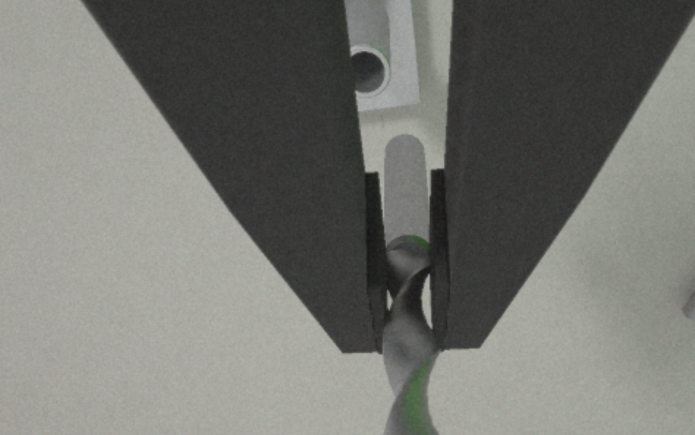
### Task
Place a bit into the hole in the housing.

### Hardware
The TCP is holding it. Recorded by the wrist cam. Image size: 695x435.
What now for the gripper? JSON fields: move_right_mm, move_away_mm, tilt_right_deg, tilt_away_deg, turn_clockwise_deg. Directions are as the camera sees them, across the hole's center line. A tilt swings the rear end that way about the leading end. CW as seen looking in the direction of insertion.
{"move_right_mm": -9.0, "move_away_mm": 1.6, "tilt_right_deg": 1, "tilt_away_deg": 5, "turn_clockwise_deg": 0}
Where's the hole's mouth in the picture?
[364, 72]
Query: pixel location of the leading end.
[404, 152]
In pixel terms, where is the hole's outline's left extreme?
[344, 72]
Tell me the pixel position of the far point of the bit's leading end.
[404, 167]
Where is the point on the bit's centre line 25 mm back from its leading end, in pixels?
[406, 211]
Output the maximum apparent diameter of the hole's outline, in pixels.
42
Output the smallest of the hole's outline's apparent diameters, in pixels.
40
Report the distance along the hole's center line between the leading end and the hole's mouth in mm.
41.8 mm
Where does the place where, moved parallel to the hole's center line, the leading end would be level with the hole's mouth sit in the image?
[400, 65]
